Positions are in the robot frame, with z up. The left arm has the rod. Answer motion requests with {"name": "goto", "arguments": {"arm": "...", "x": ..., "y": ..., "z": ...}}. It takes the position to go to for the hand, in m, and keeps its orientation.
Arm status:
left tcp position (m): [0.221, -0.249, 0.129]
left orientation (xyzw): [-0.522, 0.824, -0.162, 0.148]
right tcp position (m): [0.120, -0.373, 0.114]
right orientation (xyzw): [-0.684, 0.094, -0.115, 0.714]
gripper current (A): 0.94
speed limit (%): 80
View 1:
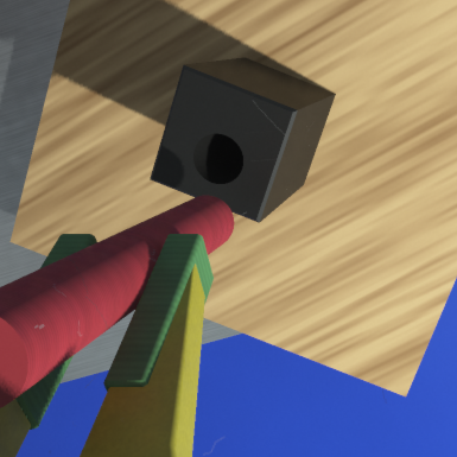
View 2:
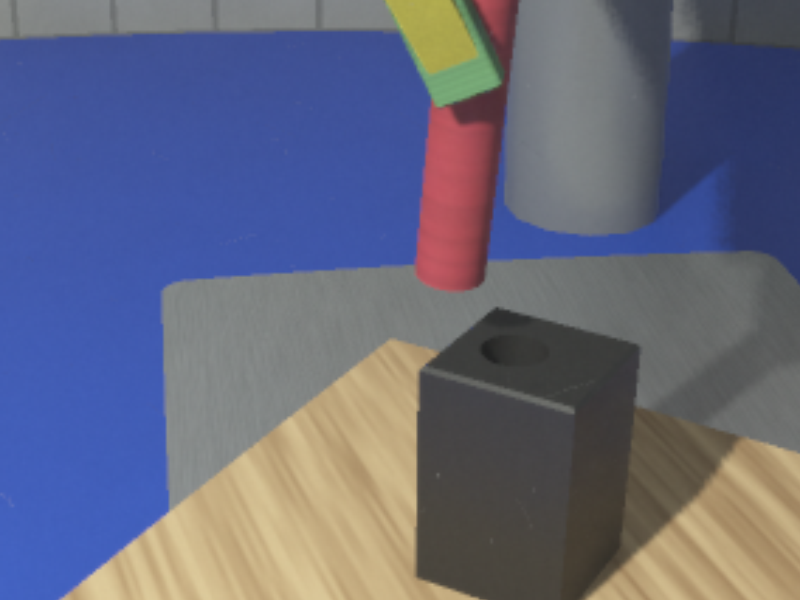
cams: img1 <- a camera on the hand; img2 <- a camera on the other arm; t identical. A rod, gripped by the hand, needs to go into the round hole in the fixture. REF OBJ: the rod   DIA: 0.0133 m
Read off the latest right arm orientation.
[-0.684, 0.094, -0.115, 0.714]

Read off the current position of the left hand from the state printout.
[0.221, -0.249, 0.129]

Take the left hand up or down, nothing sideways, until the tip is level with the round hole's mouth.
{"name": "goto", "arguments": {"arm": "left", "x": 0.221, "y": -0.249, "z": 0.113}}
